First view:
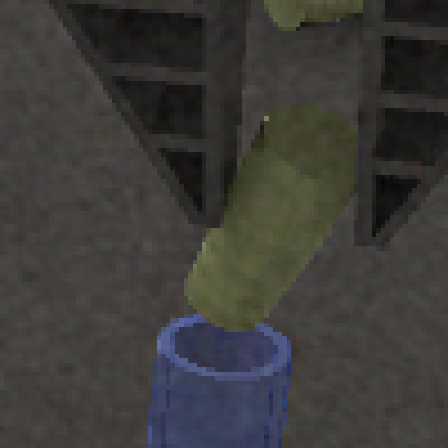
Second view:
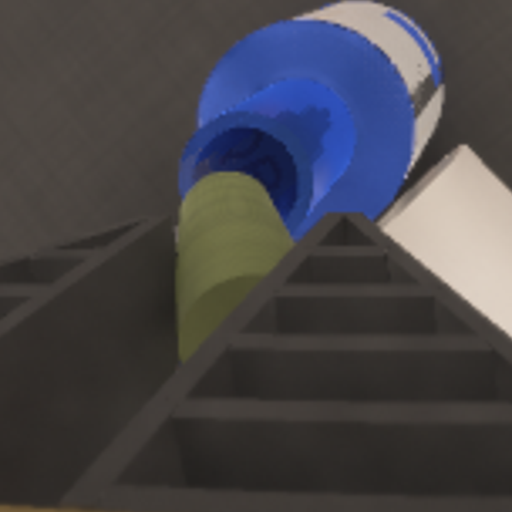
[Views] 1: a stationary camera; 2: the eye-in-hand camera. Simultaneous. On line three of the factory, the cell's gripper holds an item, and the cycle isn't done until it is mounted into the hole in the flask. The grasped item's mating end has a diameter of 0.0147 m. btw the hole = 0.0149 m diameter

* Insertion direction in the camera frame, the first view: [-0.02, 0.90, 0.44]
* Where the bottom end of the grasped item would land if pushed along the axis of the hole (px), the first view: (219, 353)
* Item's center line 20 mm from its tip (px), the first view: (282, 202)
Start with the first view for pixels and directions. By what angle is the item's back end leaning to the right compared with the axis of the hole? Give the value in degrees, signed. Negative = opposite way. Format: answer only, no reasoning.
+18.3
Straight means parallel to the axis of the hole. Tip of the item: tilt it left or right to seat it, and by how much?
Right by 18.3°
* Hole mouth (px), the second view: (245, 181)
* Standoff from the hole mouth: 8.7 mm
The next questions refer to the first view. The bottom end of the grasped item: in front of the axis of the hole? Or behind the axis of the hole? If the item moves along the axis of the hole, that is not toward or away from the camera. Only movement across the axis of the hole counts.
In front
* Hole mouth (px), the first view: (224, 345)
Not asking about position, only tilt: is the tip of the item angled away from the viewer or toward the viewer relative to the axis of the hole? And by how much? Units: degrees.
13.6° away
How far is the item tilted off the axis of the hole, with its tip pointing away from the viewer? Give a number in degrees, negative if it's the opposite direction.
+13.6
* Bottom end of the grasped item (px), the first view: (225, 299)
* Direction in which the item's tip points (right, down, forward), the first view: [-0.28, 0.70, 0.66]
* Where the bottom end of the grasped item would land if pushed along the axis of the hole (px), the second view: (244, 198)
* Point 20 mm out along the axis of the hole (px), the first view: (238, 221)
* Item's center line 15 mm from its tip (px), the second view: (237, 268)
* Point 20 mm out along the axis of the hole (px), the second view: (201, 220)
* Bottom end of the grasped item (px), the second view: (226, 215)
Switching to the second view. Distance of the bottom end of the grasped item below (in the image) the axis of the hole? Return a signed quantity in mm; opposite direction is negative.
+2.3
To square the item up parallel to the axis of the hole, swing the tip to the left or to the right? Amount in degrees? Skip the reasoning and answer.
19.6° right
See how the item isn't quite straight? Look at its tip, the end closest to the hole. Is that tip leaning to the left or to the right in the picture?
Left
